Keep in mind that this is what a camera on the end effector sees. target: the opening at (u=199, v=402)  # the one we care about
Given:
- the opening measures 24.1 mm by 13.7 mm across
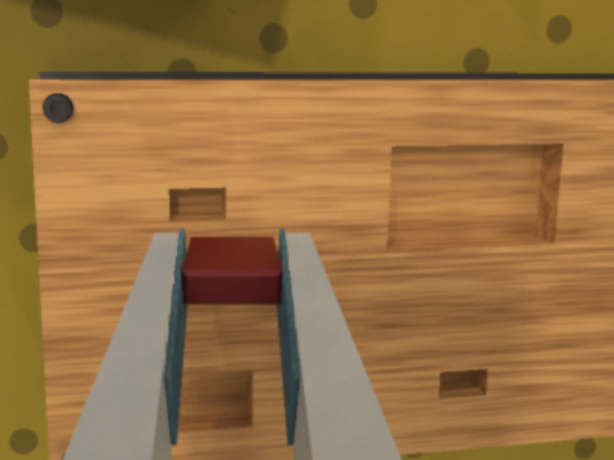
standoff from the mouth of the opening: 9 mm
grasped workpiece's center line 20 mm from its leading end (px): (232, 280)
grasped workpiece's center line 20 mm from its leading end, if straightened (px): (249, 280)

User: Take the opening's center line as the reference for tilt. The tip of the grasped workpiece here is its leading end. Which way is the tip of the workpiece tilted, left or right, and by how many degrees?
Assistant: Right, 8 degrees

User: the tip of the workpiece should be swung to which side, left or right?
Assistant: left

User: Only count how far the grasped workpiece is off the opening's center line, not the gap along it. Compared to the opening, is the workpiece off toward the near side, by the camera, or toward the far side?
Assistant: Toward the near side, 34 mm.

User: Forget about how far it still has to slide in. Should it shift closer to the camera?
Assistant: No
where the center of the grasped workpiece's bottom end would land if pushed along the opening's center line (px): (225, 239)
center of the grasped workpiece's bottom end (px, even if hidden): (232, 250)

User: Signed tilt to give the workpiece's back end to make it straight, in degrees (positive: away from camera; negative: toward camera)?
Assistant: +2°

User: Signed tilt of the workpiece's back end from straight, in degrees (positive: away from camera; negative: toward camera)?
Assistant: -2°

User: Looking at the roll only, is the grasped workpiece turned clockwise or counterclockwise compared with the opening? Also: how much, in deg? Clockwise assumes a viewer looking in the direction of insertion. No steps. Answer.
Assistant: 0°
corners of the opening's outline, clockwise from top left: (144, 377), (252, 370), (252, 427), (146, 435)
